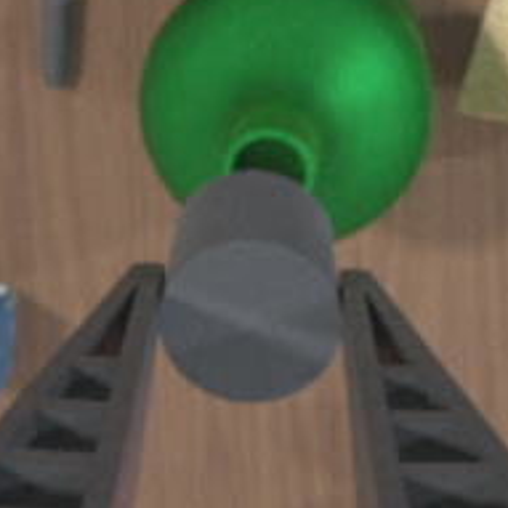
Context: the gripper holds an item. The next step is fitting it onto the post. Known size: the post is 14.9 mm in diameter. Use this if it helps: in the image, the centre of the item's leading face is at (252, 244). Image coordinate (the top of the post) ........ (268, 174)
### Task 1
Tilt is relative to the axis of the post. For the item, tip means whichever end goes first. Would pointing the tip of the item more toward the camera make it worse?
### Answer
Yes
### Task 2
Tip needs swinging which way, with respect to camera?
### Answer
Away from the camera.
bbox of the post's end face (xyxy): [221, 128, 314, 218]
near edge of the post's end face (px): (279, 130)
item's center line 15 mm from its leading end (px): (251, 292)
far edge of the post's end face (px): (257, 216)
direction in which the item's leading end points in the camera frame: [-0.06, -0.18, 0.98]
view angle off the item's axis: 23°
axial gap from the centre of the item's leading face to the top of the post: 35.2 mm
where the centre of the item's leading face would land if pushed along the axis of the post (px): (270, 170)
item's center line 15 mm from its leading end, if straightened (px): (242, 285)
